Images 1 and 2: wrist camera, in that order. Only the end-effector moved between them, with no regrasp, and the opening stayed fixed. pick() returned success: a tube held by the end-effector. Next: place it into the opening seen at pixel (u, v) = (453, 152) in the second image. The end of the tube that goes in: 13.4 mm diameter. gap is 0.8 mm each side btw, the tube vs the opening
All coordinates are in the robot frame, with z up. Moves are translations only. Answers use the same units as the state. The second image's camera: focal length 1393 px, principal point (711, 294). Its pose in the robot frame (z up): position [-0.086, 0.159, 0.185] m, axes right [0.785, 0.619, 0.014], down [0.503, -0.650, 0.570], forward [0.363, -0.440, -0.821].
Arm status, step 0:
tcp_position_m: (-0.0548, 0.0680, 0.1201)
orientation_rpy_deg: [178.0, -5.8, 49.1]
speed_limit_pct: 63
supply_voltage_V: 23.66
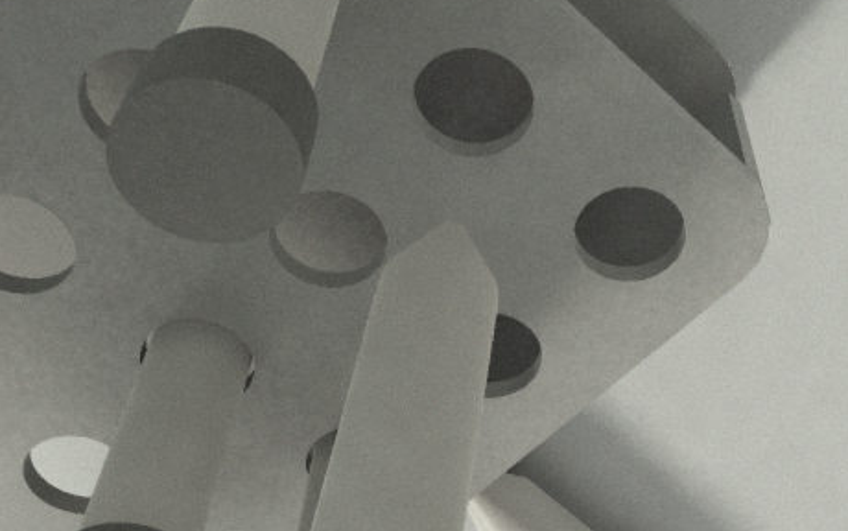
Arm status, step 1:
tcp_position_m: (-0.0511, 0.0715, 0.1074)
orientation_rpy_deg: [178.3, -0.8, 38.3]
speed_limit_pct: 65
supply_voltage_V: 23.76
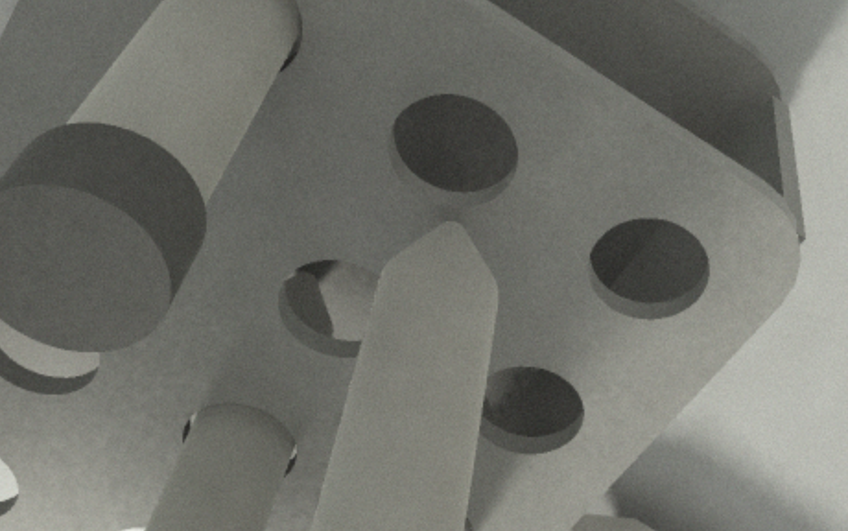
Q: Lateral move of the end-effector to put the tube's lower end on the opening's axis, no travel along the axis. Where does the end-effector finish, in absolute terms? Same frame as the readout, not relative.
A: (-0.0565, 0.0801, 0.1074)
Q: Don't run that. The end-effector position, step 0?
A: (-0.0548, 0.0680, 0.1201)
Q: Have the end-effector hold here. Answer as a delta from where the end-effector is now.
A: (0.0000, 0.0000, 0.0000)
